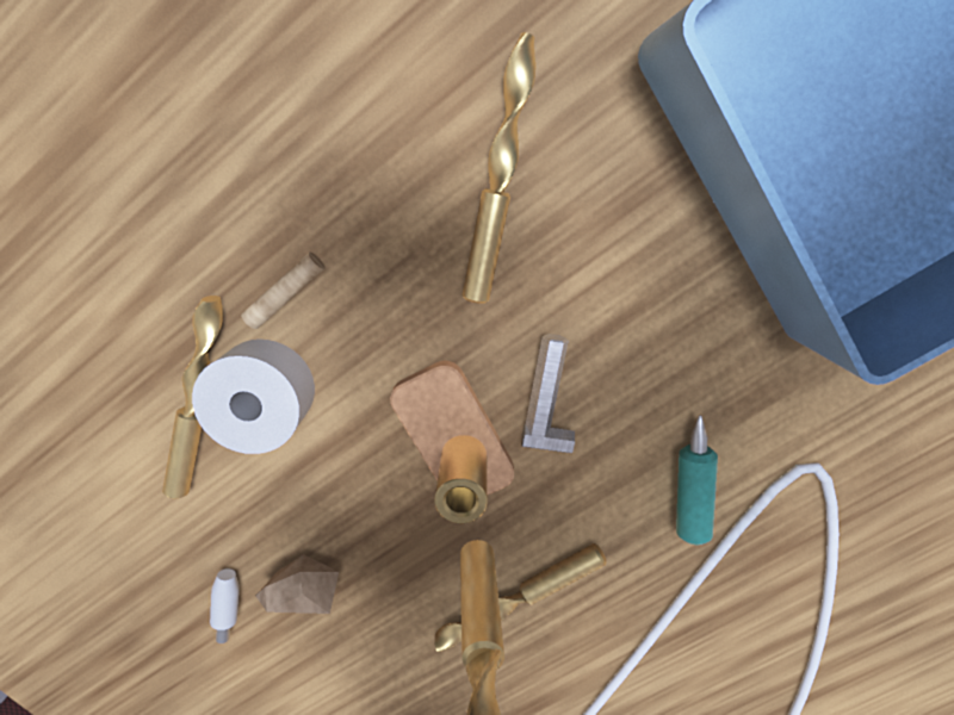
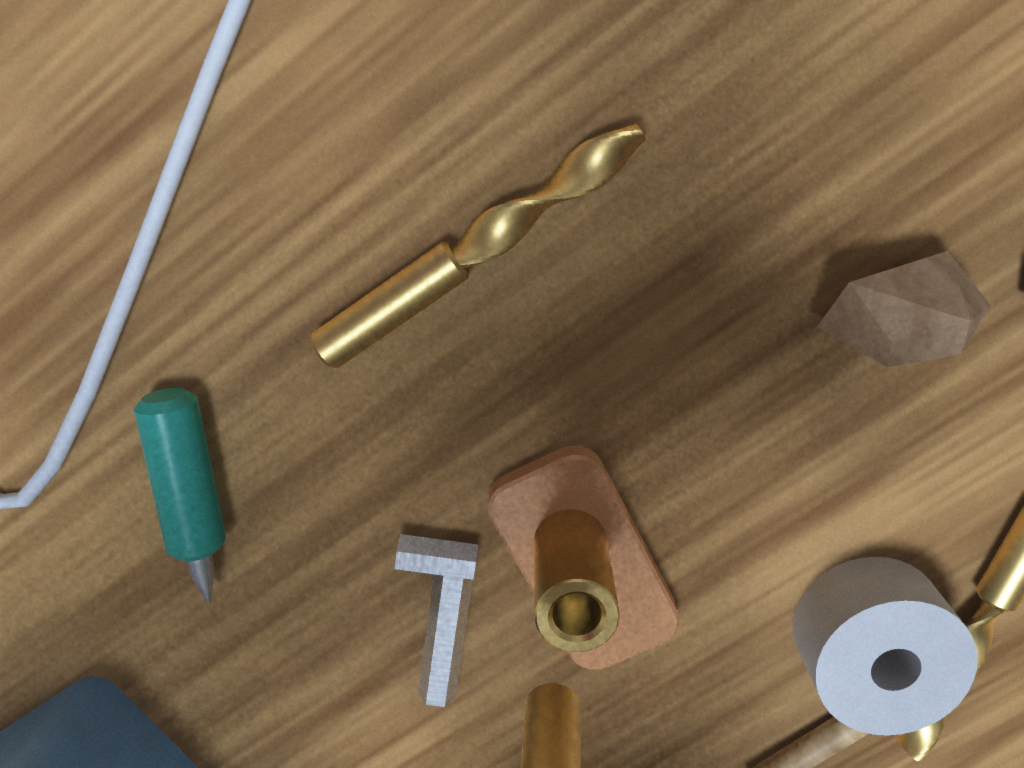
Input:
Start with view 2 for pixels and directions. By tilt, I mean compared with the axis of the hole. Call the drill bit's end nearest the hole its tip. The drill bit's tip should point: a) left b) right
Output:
a
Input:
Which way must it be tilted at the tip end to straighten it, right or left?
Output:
left
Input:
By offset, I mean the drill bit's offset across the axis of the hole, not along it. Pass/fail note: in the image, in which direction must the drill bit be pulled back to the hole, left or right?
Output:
Right
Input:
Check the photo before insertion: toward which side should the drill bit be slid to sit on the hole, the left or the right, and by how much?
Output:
The right, 5.6 mm
